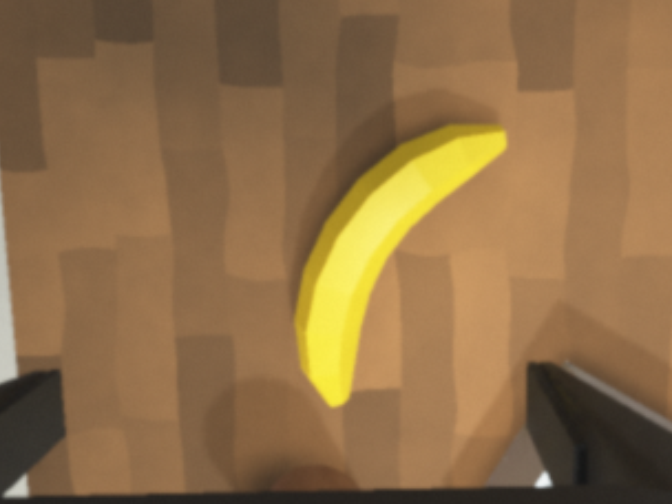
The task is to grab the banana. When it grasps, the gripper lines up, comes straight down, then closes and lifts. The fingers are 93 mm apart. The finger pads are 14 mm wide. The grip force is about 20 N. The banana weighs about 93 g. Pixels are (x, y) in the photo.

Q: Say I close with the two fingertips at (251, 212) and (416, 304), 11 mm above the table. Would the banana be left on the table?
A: No
